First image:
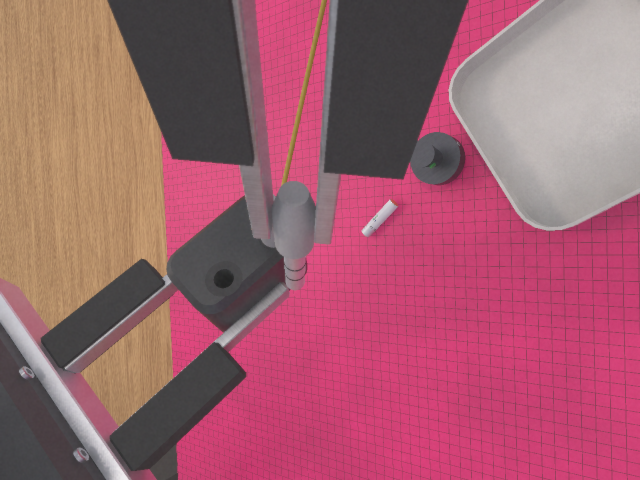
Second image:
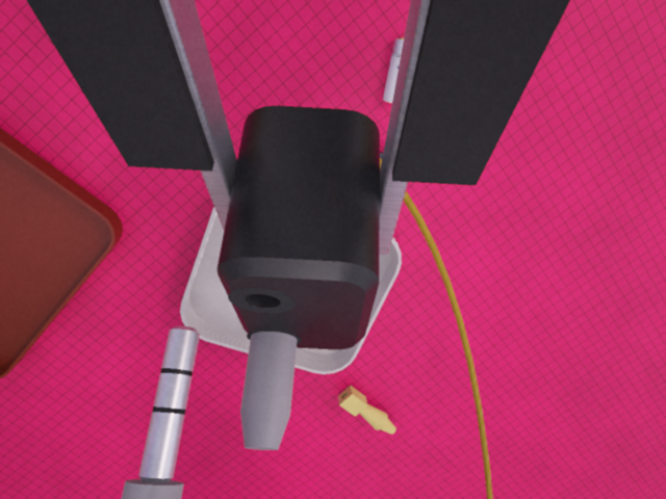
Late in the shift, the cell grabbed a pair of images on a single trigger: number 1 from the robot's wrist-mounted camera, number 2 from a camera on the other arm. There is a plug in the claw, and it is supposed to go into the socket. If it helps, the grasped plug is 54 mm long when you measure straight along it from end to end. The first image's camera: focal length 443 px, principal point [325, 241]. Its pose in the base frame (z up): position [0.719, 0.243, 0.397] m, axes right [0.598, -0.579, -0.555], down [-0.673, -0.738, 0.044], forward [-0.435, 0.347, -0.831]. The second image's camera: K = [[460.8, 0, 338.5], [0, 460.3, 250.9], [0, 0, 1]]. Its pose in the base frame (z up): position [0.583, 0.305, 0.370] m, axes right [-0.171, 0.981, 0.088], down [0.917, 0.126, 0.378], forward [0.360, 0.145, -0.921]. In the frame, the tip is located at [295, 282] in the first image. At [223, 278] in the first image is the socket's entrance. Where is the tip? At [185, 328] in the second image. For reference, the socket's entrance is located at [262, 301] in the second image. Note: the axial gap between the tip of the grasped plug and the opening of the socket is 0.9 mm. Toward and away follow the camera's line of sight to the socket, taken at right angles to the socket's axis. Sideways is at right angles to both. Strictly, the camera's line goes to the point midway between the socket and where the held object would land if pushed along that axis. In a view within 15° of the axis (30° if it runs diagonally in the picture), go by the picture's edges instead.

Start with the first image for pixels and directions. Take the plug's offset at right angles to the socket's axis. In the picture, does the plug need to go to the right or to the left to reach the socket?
It needs to go to the left.
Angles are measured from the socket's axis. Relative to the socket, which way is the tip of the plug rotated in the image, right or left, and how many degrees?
Left, 6 degrees
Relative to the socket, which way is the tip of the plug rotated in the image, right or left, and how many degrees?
Left, 6 degrees
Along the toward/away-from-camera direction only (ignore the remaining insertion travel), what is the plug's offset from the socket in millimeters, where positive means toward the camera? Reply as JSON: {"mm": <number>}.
{"mm": 13.7}
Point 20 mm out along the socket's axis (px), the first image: [207, 256]
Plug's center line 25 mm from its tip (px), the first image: [294, 249]
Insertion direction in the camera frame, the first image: [0.03, 0.40, 0.91]
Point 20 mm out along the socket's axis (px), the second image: [247, 413]
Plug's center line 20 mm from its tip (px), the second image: [166, 426]
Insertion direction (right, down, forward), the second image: [0.04, -0.88, 0.47]
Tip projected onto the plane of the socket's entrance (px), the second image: [186, 323]
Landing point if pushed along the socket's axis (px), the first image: [295, 283]
